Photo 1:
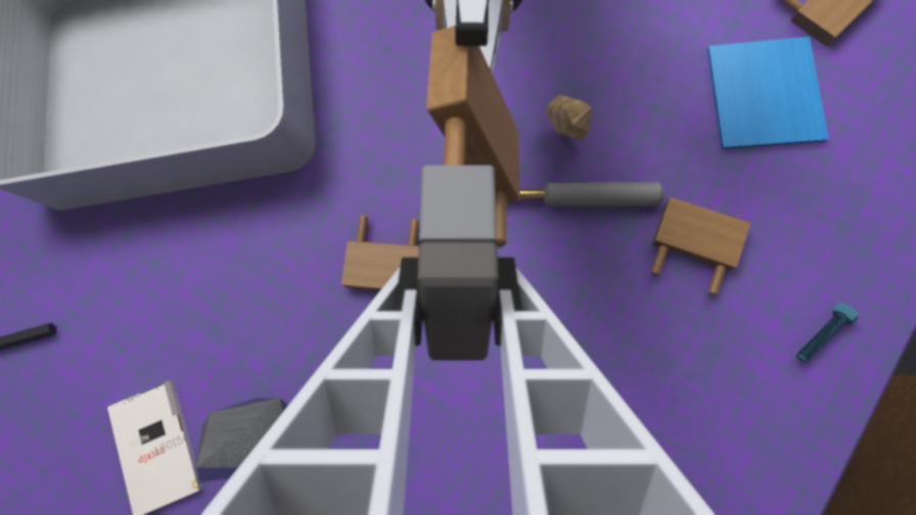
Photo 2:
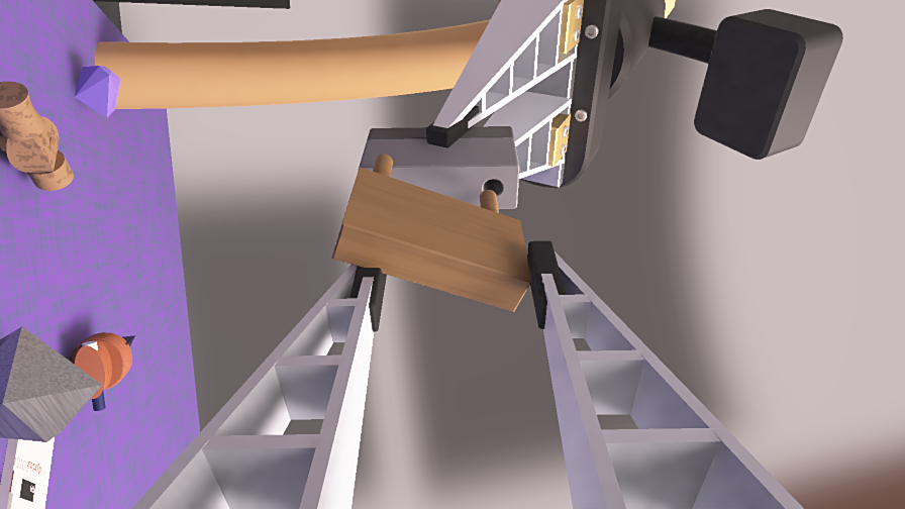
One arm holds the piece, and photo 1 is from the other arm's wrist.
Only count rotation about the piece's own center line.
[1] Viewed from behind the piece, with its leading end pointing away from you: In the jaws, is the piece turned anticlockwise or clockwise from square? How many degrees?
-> Clockwise, 22.0 deg

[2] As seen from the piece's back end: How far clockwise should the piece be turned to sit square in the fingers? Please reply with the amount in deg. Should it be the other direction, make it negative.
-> -22.0

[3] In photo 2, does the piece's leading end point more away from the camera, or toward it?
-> Away
